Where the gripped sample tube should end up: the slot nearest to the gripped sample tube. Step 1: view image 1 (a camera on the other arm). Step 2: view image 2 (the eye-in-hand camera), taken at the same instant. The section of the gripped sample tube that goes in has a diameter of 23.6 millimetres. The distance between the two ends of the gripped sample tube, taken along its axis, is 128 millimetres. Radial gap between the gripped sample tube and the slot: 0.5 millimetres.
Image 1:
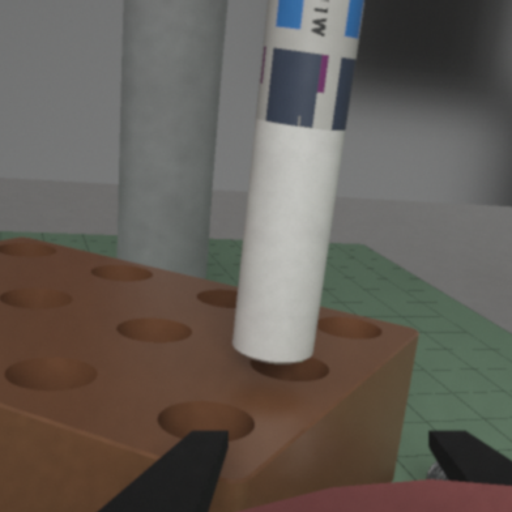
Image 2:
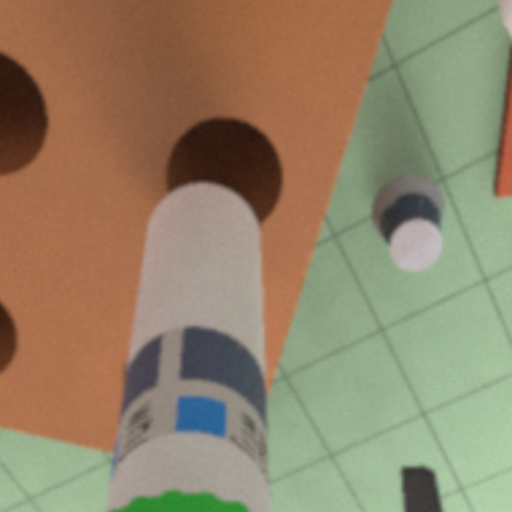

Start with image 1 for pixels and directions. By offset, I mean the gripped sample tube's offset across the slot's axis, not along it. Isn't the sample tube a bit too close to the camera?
Yes

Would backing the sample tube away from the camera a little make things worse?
No

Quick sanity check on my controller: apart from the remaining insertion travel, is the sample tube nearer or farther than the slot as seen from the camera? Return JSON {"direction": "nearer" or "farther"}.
{"direction": "nearer"}

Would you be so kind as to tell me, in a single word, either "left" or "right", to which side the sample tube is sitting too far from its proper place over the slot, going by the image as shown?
left

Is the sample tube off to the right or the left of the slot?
It's off to the left.
